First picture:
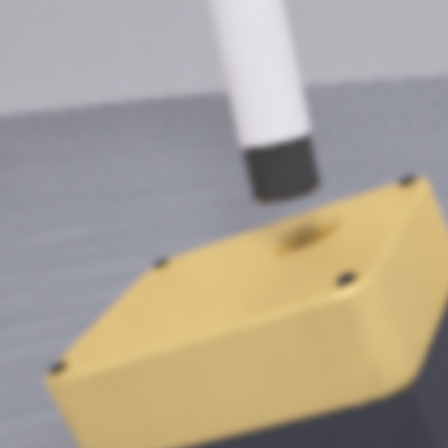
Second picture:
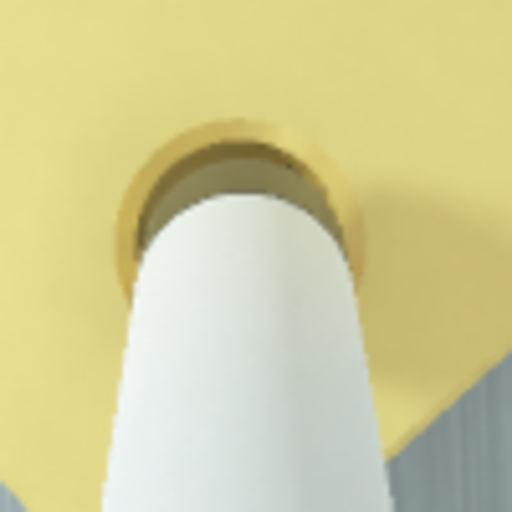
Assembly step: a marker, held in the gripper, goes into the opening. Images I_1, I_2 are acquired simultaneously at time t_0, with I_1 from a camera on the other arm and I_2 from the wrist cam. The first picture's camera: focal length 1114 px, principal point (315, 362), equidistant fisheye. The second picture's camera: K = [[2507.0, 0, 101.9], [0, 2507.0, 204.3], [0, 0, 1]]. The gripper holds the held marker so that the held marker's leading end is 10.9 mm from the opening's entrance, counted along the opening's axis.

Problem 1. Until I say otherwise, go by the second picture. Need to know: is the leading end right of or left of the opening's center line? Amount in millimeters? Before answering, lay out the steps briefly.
Leading end at (243, 255), opening at (240, 244)
Gap along the axis ≈ 10.9 mm
Pushed straight in, it lands at (237, 250)
Its miss has a component of 3.3 px left
Scale that way ≈ 11.29 px/mm
Offset = 3.3 / 11.29 = 0.3 mm
Final answer: left, 0.3 mm
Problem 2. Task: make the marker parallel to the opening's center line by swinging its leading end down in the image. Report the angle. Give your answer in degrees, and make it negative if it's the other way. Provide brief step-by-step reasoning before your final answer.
Leading end at (243, 255)
50 mm back along its center line: (245, 441)
If it were straight, that would be at (285, 290)
The difference has a component of 152.4 px down in the image
At about 15.46 px/mm, that's 152.4 / 15.46 = 9.9 mm
Its back end leans asin(9.9 / 50) = 11° that way, so its leading end points up in the image
Final answer: 11
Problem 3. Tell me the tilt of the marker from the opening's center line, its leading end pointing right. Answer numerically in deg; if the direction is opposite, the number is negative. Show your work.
Leading end at (243, 255)
50 mm back along its center line: (245, 441)
If it were straight, that would be at (285, 290)
The difference has a component of 38.5 px left
At about 15.49 px/mm, that's 38.5 / 15.49 = 2.5 mm
Its back end leans asin(2.5 / 50) = 3° that way, so its leading end points right
Final answer: 3
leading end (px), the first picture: (287, 195)
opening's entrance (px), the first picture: (303, 236)
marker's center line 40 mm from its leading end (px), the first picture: (252, 34)
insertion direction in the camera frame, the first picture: [0.39, 0.86, 0.34]
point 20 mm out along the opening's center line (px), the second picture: (253, 254)
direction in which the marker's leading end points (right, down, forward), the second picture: [0.05, -0.22, 0.97]
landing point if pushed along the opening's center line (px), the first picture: (305, 235)
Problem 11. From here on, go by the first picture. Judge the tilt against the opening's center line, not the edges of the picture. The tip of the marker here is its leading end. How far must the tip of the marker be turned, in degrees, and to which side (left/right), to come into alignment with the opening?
12 degrees, right
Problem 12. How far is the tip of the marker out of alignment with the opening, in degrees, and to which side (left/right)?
12 degrees, left
